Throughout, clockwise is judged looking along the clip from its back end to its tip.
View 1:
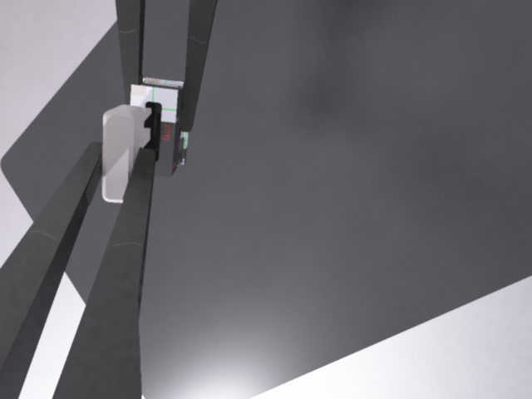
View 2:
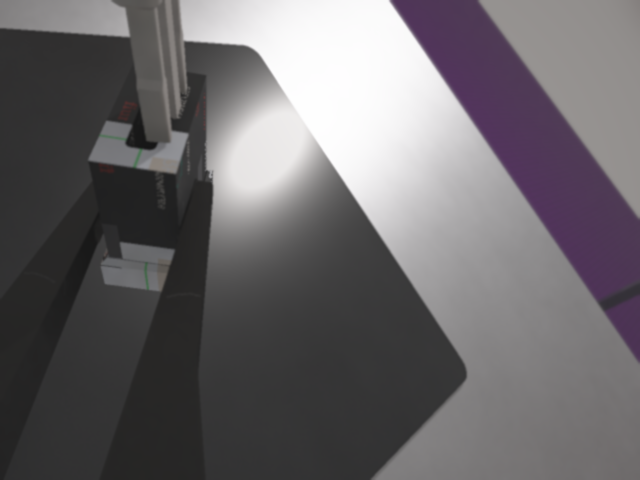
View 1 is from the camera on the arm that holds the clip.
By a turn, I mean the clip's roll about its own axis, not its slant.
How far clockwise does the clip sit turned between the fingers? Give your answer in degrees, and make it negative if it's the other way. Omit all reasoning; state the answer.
-3.1
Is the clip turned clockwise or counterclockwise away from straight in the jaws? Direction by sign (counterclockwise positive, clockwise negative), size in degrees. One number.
3.1
